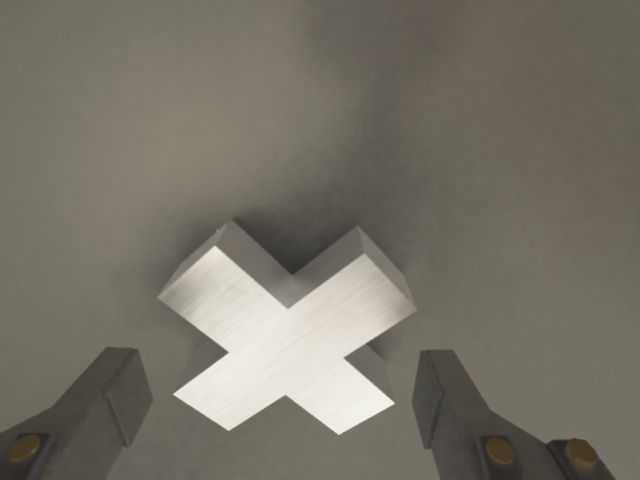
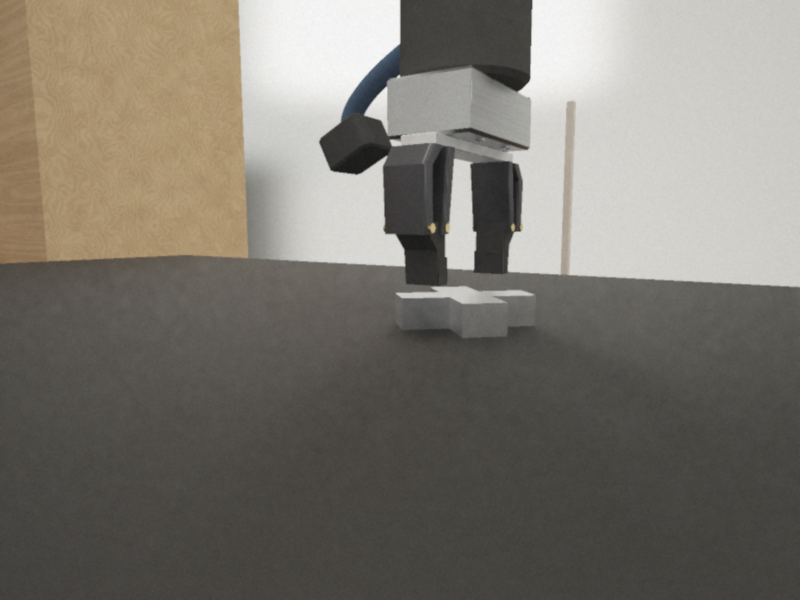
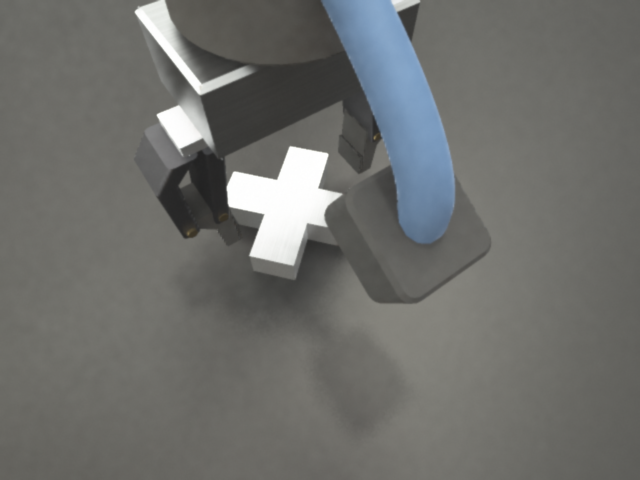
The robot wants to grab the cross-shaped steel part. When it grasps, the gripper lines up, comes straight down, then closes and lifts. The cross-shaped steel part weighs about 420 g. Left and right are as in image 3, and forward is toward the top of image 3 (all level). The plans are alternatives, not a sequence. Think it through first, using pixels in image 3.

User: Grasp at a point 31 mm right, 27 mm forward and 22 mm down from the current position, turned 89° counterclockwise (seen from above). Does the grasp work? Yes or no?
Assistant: Open fingertips: (314, 142) and (383, 220)
Their height above the table: 5 mm
Way in: clear.
The fingers overlap it by 13 mm from their tips.
They only catch its edge, so the first finger pushes it aside.
Answer: No

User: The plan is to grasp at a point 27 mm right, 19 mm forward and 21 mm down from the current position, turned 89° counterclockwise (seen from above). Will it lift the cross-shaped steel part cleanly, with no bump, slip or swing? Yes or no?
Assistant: Open fingertips: (307, 150) and (377, 231)
Their height above the table: 6 mm
Way in: clear.
The fingers overlap it by 12 mm from their tips.
They meet a corner or a slope.
That's too steep for friction to hold.
Answer: No

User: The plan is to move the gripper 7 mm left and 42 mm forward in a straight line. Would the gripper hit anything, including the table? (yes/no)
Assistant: Path of the gripper's tip: (293, 192) to (284, 135)
Height above the table: 27 mm to 26 mm
Nothing is in the way.
Answer: no
